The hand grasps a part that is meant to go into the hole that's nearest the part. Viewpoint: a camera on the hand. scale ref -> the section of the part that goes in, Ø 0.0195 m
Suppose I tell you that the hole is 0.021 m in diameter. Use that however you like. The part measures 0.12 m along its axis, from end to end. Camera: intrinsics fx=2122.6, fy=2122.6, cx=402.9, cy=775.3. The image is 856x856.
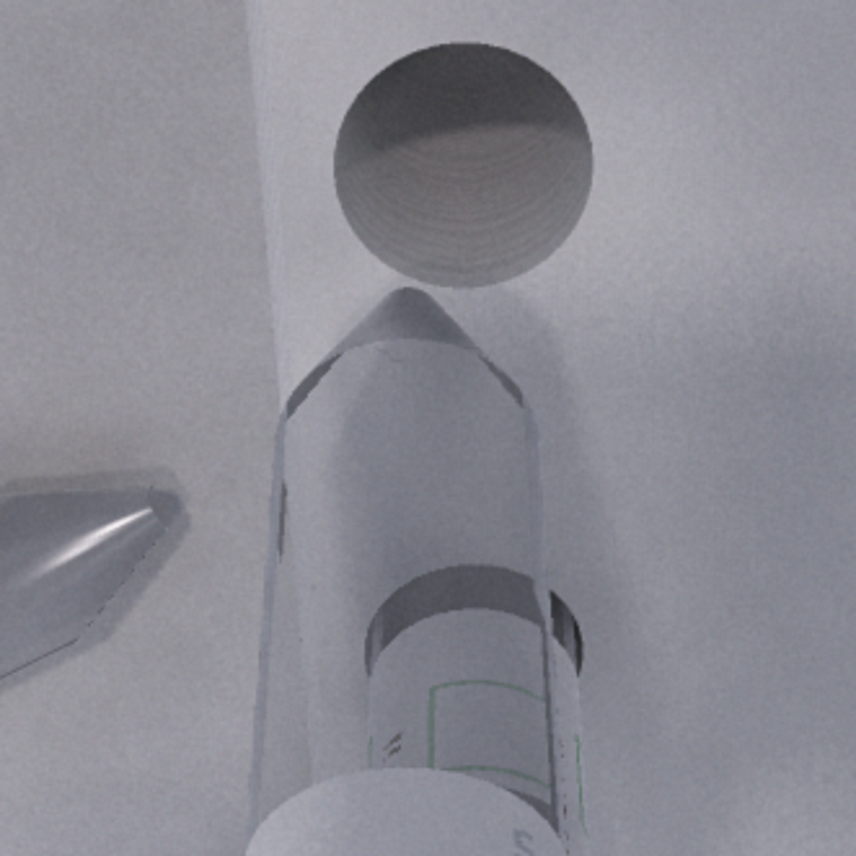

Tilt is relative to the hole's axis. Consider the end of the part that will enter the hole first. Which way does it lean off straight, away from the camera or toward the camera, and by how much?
Toward the camera, 6°

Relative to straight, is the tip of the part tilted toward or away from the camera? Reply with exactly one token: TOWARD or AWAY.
TOWARD

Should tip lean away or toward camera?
away

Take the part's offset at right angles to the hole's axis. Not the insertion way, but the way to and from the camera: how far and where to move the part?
7.5 mm closer to the camera

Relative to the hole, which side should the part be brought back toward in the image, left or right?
Right

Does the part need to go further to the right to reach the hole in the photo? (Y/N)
Y

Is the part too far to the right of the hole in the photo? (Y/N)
N
